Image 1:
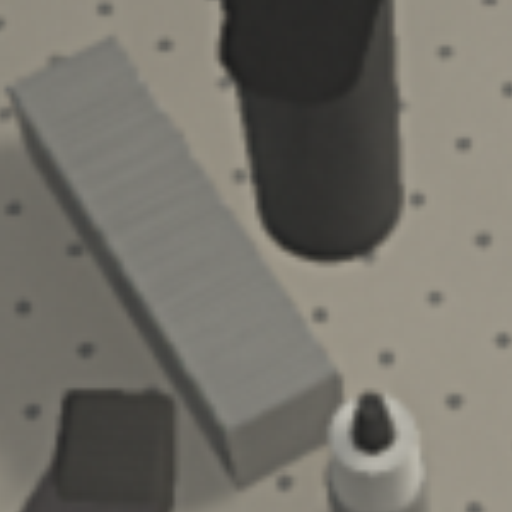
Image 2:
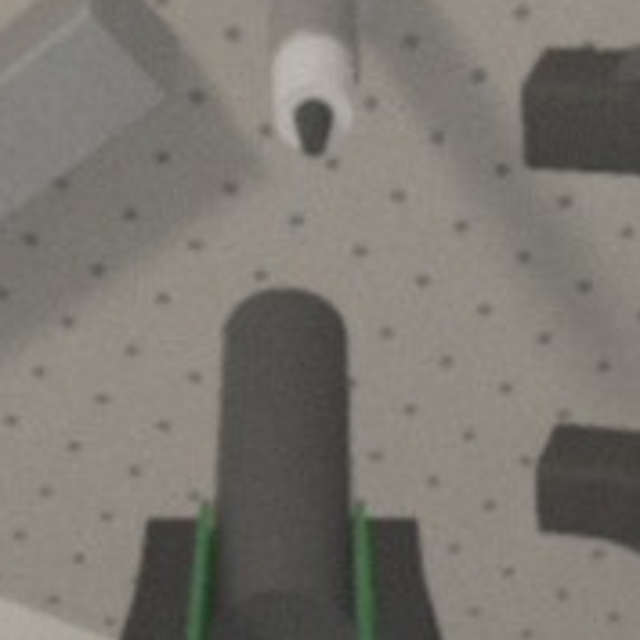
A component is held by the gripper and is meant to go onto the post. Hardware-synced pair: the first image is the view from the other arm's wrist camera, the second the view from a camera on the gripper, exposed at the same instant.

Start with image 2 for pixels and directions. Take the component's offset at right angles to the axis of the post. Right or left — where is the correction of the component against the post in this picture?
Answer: Right

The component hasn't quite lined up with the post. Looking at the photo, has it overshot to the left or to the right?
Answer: It has overshot to the left.

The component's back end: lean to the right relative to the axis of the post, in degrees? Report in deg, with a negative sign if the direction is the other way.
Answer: 0.0

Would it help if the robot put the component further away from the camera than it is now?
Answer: No

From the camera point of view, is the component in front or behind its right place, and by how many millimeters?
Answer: Behind, 2.6 mm

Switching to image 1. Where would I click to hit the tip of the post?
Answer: (370, 404)

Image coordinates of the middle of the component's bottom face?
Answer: (330, 201)

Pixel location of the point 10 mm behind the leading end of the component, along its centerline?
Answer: (322, 136)

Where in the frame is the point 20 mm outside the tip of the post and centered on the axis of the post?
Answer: (362, 308)

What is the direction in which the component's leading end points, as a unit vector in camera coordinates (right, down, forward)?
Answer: [0.02, 0.40, 0.92]

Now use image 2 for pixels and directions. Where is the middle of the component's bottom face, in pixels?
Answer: (285, 337)

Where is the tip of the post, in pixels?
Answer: (313, 146)

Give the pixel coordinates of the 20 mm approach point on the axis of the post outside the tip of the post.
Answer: (314, 243)

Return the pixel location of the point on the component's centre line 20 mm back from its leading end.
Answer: (283, 462)

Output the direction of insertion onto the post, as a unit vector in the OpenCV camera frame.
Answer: [0.00, -0.67, 0.74]

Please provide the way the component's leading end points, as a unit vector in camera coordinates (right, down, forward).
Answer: [0.00, -0.68, 0.74]

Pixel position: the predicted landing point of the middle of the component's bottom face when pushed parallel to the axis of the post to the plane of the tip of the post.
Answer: (287, 167)

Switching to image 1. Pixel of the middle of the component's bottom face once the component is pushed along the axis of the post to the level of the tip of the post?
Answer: (348, 375)
